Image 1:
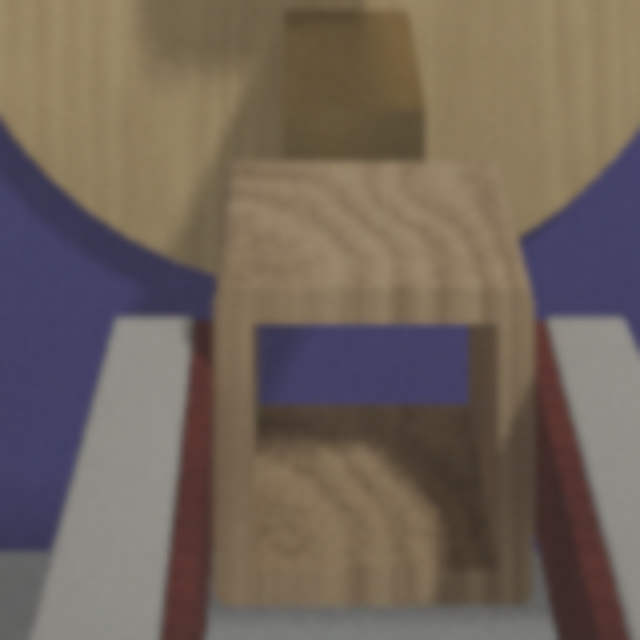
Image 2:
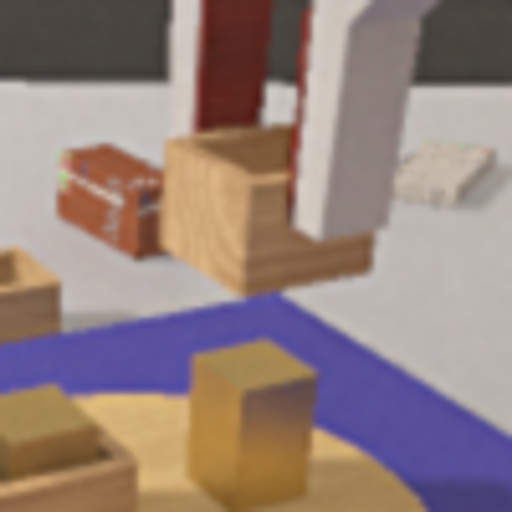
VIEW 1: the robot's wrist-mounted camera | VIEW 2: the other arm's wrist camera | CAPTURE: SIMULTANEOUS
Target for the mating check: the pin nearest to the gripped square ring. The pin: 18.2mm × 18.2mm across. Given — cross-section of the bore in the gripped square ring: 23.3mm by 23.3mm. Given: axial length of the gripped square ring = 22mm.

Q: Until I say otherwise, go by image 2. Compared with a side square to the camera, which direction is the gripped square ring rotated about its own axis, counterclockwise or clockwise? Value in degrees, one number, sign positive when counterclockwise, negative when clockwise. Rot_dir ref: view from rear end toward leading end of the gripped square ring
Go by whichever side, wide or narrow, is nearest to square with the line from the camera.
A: 36
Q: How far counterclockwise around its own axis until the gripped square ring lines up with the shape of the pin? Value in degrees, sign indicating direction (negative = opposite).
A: 0
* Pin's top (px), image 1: (354, 181)
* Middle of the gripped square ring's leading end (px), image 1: (363, 298)
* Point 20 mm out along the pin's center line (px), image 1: (362, 283)
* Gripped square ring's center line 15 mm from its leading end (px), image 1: (370, 396)
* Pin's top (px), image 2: (255, 364)
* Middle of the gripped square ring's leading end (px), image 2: (264, 259)
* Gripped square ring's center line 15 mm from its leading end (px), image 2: (270, 184)
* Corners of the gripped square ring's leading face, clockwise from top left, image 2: (157, 245), (284, 223), (375, 274), (241, 299)
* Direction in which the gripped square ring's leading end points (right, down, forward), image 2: [-0.03, 0.89, 0.46]
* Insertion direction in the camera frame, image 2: [-0.03, 0.89, 0.46]
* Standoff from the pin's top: 22.5 mm
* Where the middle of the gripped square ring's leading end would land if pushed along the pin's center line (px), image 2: (255, 364)
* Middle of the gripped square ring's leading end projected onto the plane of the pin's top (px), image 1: (354, 181)
